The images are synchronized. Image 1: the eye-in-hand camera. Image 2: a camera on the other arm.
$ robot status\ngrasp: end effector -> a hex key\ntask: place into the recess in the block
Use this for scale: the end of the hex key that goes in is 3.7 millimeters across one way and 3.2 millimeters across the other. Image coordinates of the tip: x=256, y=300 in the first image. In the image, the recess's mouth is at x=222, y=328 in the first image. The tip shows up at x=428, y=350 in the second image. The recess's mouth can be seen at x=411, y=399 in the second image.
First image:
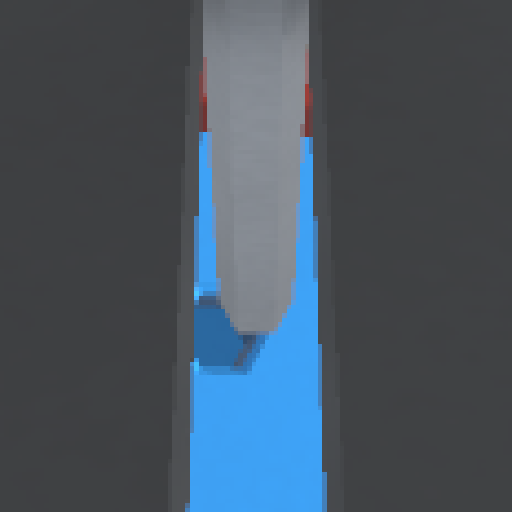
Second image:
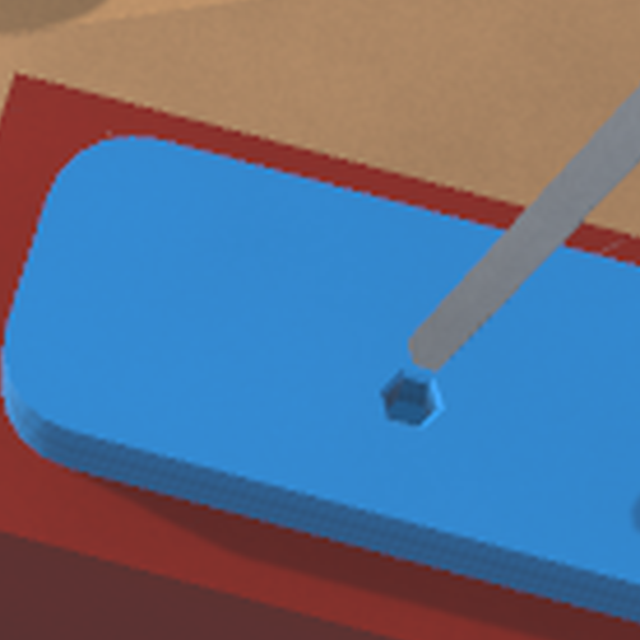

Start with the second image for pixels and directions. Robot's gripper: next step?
Swing the hex key's rear end 13 deg to the left, pivoting on its tip. Then guide it straight in.
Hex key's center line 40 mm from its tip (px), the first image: x=255, y=81
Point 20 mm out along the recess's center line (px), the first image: x=311, y=250
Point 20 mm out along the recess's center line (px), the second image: x=448, y=282
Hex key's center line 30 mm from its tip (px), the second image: x=581, y=186
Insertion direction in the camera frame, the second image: [-0.04, 0.38, 0.92]
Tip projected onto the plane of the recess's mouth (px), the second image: x=413, y=398
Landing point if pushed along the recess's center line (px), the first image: x=220, y=331
